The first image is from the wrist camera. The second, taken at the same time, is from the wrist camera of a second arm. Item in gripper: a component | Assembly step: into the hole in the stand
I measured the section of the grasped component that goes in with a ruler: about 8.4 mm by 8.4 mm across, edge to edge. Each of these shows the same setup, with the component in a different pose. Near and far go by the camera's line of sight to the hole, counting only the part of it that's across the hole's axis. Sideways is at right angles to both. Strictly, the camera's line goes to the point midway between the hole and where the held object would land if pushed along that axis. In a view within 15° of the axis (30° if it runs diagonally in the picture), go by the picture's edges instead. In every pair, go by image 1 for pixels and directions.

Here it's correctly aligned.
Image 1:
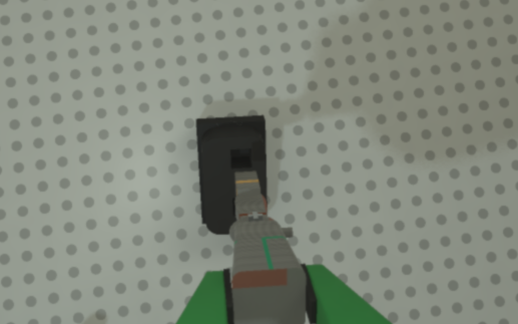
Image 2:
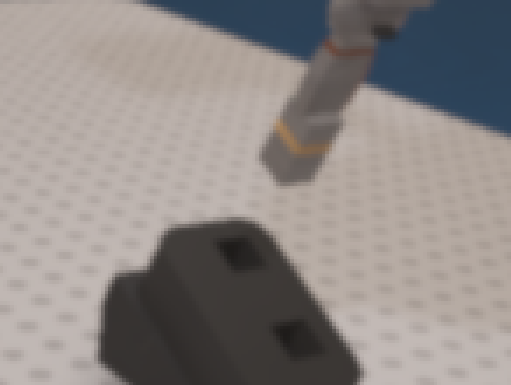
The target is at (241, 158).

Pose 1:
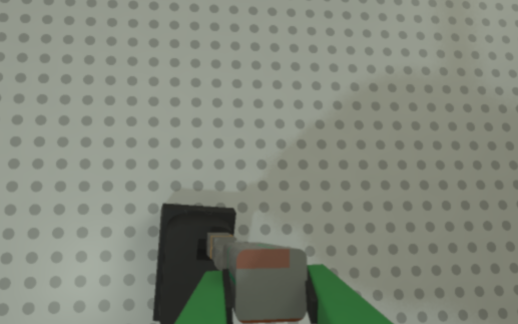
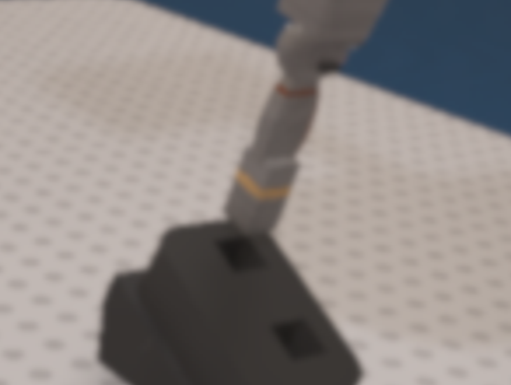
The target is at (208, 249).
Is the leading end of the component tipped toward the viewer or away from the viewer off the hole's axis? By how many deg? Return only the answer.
Away, 9°

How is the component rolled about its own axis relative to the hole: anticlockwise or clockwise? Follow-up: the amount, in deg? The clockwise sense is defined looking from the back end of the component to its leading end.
Anticlockwise, 3°

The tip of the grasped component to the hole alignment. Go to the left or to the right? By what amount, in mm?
Left, 4.2 mm

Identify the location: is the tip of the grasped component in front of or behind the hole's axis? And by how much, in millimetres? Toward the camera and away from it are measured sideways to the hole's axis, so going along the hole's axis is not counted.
In front, 3.1 mm

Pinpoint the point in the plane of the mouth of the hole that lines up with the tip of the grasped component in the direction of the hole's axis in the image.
(216, 239)

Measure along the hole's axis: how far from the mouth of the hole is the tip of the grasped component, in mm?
4.4 mm

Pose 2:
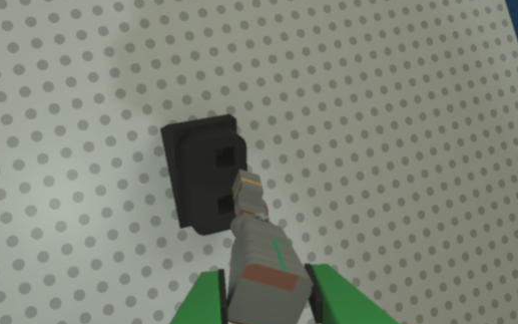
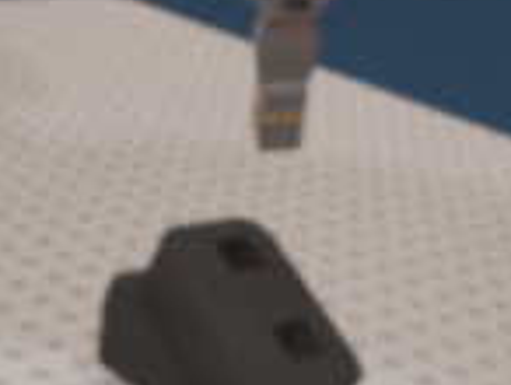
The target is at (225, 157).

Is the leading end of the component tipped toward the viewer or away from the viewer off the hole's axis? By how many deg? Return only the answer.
Away, 14°

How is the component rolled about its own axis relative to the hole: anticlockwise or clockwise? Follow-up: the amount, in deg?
Clockwise, 22°

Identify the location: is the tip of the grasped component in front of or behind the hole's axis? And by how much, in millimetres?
In front, 4.7 mm

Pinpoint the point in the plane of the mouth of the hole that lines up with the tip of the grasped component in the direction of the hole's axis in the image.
(215, 154)

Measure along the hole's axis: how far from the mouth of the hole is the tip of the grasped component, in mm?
31.1 mm

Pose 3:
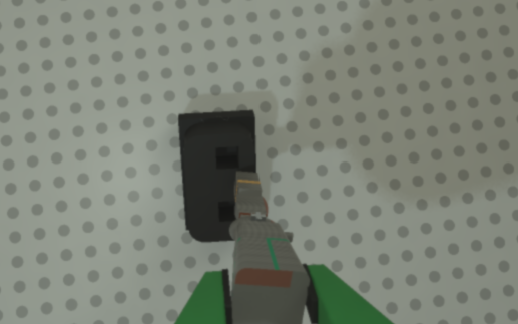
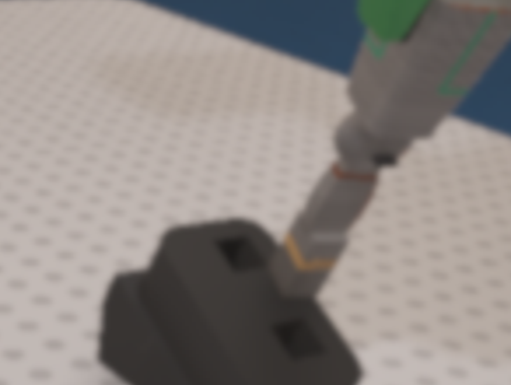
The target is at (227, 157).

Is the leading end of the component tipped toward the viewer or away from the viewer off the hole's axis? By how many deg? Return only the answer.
0°

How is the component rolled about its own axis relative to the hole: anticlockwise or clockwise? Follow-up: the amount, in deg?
Clockwise, 9°

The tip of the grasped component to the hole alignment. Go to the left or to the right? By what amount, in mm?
Left, 5.5 mm

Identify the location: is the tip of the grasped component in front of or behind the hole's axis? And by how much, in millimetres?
Behind, 10.7 mm

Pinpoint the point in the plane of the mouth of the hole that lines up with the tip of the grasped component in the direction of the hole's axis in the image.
(245, 180)

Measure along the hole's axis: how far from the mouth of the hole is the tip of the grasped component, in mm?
0.7 mm

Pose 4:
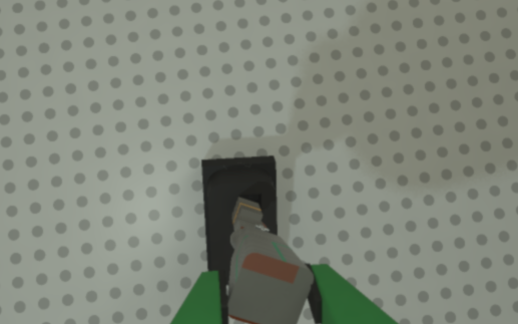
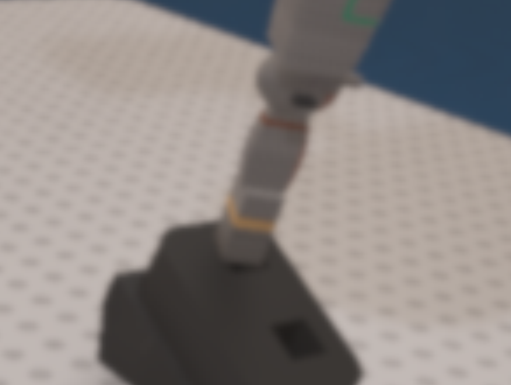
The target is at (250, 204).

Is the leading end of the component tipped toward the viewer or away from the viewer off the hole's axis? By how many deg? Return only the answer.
Away, 9°

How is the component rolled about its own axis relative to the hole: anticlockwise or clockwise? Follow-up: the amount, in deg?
Clockwise, 22°

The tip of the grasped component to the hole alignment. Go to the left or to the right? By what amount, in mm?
Right, 2.7 mm

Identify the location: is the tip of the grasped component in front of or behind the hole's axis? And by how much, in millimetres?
Behind, 0.5 mm

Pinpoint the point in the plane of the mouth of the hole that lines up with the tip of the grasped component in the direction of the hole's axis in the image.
(244, 207)

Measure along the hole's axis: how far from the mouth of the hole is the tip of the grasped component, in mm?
2.2 mm

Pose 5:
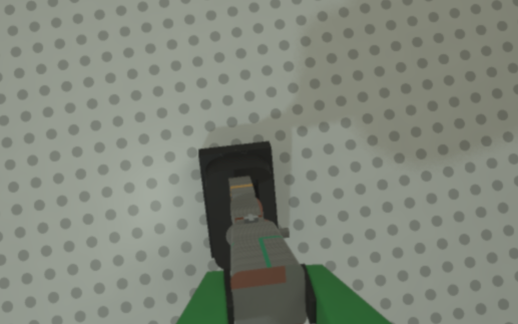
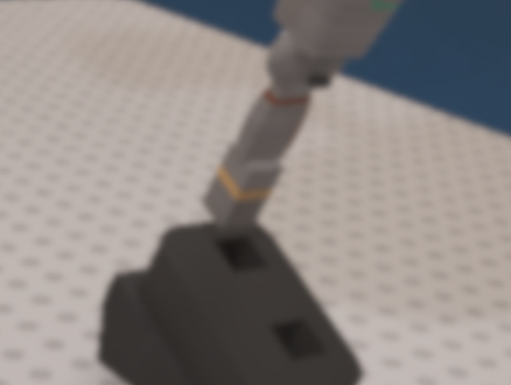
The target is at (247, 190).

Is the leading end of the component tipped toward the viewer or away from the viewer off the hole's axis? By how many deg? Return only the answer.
Away, 2°

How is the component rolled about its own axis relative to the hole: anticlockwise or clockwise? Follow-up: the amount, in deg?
Clockwise, 1°

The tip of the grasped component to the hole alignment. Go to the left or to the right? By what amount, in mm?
Right, 2.9 mm

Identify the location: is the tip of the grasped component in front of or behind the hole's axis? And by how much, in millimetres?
In front, 5.5 mm

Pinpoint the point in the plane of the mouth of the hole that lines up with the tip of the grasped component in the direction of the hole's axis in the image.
(238, 179)

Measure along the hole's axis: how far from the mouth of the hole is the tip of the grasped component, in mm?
6.3 mm
